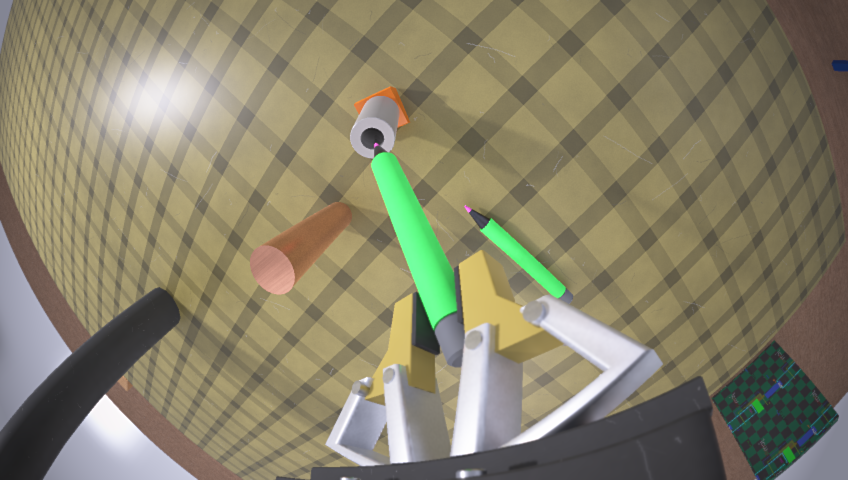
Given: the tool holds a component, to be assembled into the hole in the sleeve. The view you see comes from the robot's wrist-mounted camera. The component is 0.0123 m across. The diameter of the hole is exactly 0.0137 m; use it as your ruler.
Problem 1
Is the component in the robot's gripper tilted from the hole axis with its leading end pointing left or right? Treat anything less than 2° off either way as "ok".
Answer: Left

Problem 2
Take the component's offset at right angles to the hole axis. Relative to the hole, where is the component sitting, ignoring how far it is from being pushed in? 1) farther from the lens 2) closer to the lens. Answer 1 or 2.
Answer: 2

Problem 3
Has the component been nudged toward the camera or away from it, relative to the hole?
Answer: Toward it

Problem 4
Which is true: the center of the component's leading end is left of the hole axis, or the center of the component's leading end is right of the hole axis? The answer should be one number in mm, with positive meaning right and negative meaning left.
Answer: 3
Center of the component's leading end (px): (375, 144)
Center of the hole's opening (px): (372, 138)
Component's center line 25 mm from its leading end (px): (386, 168)
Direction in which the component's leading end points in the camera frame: [-0.31, -0.67, 0.67]
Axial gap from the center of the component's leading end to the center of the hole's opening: 19 mm
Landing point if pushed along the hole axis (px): (379, 130)
